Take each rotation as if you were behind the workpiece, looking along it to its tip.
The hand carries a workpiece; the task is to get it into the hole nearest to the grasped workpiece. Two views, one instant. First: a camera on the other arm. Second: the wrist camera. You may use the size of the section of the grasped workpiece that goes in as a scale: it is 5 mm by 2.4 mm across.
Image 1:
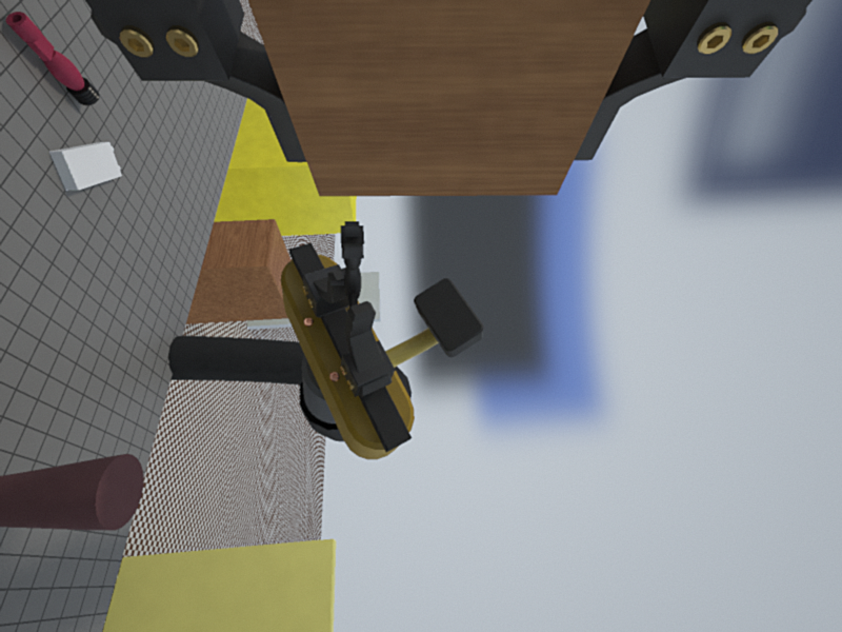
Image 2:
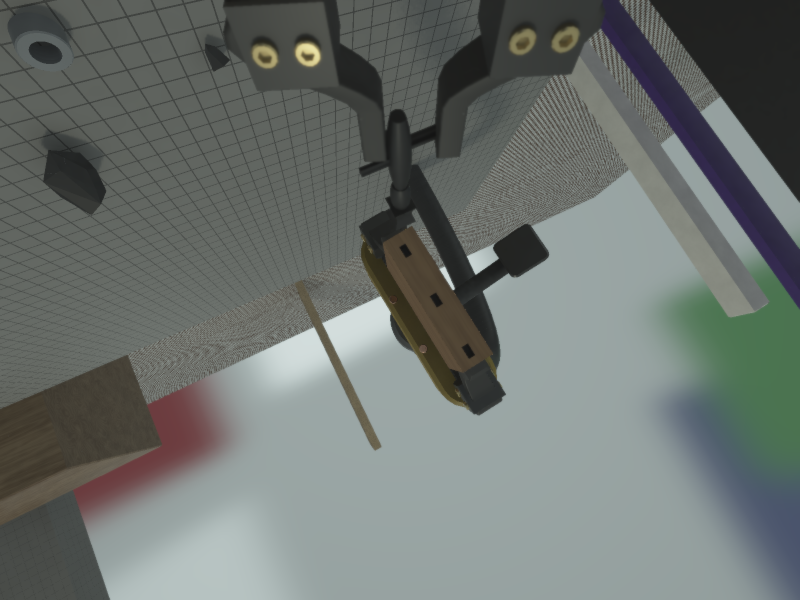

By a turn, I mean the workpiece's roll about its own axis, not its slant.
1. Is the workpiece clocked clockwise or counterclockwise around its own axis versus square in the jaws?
Counterclockwise
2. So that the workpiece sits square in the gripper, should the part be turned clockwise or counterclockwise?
Clockwise
